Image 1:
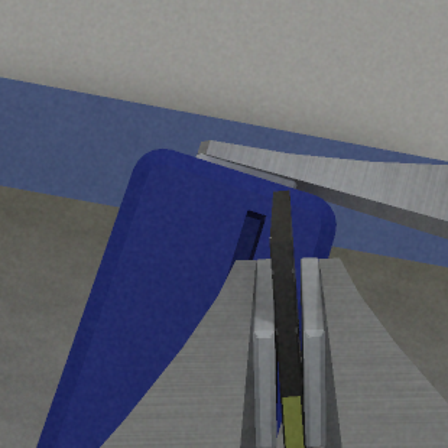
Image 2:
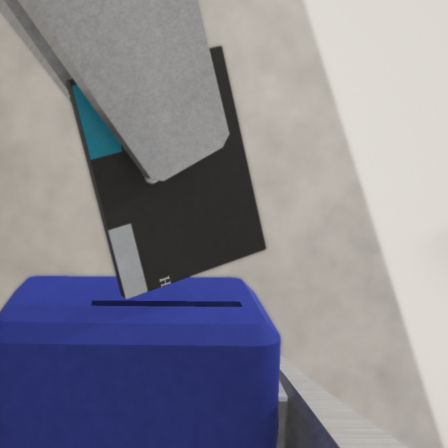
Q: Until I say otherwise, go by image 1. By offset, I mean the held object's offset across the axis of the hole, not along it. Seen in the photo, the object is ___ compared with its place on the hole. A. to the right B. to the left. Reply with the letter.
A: A

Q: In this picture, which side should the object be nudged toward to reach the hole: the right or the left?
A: It should be nudged toward the left.

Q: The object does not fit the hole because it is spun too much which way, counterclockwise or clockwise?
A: counterclockwise

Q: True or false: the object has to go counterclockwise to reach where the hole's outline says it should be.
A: False.

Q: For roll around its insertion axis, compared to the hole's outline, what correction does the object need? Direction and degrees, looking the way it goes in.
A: Clockwise 21.7°

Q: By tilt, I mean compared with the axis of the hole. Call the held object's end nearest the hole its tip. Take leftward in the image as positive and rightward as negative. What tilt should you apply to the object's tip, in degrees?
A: 4.6°

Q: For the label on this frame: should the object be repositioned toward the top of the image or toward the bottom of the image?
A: Bottom

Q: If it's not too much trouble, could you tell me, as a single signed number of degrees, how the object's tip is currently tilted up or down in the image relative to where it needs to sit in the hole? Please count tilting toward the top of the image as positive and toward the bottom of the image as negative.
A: +13.2°

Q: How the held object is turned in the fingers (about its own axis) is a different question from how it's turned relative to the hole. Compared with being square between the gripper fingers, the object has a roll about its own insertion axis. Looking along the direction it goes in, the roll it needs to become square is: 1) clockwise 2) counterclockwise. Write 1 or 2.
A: 1

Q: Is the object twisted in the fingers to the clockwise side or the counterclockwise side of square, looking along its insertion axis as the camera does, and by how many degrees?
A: the counterclockwise side, 3.1 degrees

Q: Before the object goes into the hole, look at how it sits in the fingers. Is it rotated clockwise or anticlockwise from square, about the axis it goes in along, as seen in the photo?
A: It's rotated anticlockwise from square.
